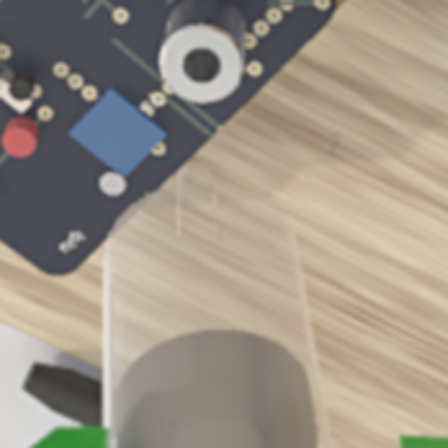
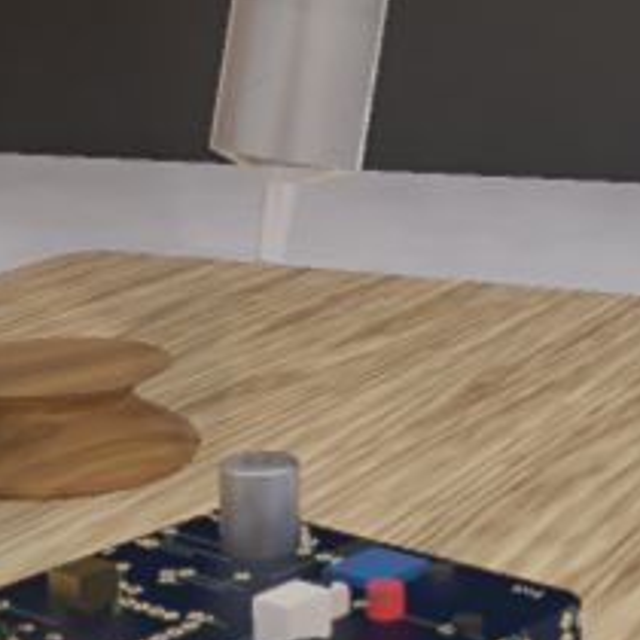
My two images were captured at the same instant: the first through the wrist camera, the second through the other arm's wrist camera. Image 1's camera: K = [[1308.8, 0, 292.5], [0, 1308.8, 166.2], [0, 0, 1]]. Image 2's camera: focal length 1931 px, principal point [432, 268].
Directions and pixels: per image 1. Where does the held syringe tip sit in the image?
[194, 174]
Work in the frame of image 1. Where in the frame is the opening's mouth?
[201, 65]
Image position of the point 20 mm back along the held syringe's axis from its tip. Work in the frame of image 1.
[204, 295]
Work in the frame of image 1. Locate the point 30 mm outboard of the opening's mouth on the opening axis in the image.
[186, 170]
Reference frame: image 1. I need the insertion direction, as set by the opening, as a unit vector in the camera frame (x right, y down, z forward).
[-0.01, -0.46, 0.89]
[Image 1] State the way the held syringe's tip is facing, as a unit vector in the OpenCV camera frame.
[-0.11, -0.61, 0.79]
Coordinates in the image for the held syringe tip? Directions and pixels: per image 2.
[268, 262]
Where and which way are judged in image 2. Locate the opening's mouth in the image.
[258, 461]
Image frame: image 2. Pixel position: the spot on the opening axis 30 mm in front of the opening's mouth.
[252, 243]
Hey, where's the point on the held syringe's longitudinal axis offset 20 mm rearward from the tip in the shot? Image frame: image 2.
[292, 114]
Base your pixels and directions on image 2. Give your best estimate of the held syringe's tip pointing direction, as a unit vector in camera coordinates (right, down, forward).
[-0.16, 0.98, 0.07]
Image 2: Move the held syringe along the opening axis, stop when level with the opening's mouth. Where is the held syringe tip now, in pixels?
[273, 459]
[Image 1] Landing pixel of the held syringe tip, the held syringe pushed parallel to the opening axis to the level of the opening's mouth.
[206, 79]
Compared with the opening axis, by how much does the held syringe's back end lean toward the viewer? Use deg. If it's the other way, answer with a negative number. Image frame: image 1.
-10
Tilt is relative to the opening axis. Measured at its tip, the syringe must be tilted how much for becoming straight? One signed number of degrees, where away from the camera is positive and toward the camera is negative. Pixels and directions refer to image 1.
+10°
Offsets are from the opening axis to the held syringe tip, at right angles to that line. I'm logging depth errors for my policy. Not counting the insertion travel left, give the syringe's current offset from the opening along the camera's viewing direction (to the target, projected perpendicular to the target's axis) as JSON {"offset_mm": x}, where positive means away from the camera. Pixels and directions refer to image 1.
{"offset_mm": 1.9}
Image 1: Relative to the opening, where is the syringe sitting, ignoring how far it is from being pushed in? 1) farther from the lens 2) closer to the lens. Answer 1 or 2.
1
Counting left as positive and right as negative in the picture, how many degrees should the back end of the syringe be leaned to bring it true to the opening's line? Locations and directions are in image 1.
8°
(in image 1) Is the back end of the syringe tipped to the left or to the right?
right
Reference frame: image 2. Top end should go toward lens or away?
toward
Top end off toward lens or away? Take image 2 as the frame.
away
